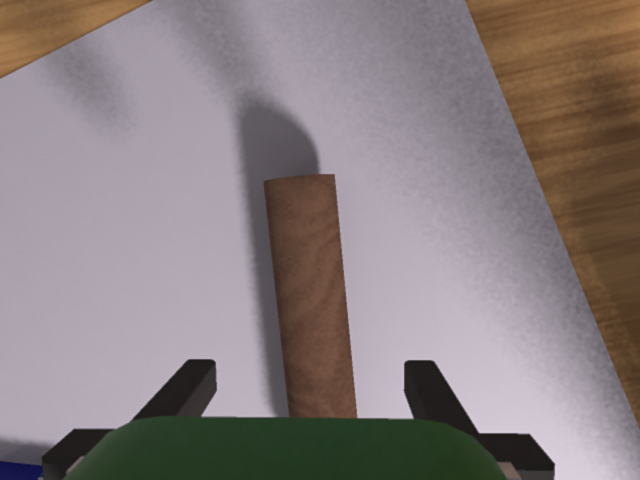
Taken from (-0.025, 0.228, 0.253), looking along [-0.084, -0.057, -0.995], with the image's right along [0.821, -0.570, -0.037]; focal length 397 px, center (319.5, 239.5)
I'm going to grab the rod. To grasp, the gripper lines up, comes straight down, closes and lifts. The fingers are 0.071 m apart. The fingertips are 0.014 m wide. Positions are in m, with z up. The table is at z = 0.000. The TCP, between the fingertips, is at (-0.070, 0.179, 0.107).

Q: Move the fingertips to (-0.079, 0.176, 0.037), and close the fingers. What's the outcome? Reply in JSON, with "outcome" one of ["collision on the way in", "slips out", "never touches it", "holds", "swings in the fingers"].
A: {"outcome": "slips out"}

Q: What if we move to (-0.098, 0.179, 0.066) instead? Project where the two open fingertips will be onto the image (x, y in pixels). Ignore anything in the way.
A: (195, 370) and (340, 371)

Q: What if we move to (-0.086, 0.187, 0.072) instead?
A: (202, 349) and (352, 350)

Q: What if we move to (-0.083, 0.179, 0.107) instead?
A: (191, 393) and (375, 394)

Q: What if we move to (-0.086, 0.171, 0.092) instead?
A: (209, 396) and (376, 397)

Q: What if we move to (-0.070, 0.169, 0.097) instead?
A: (238, 385) and (413, 386)

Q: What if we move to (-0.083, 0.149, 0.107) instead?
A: (236, 455) and (419, 458)

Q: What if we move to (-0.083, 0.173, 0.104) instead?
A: (202, 403) and (382, 404)
